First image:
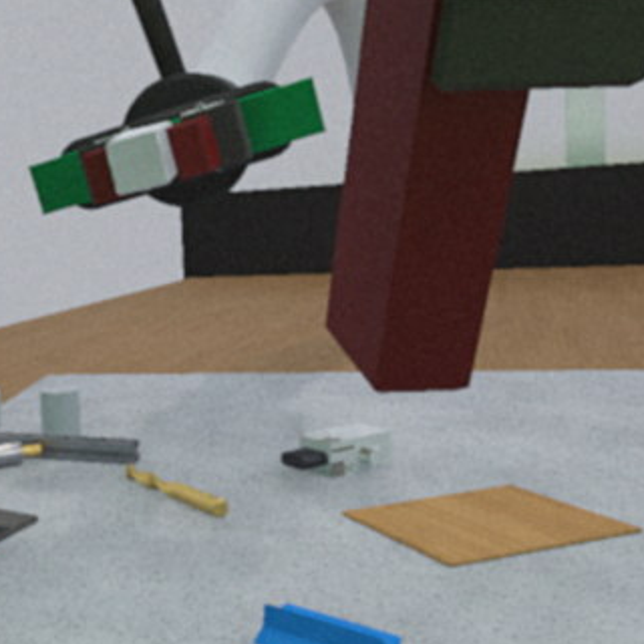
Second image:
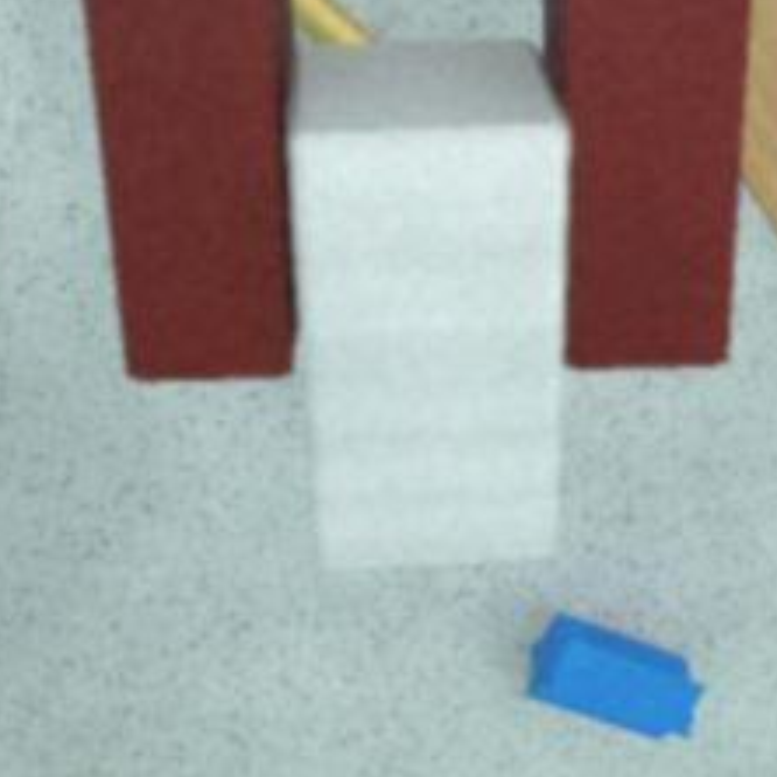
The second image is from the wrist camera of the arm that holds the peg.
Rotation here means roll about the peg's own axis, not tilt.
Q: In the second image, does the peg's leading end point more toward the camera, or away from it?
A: away
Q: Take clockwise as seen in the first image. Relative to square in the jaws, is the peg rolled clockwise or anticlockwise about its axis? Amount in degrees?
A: 3.0° clockwise
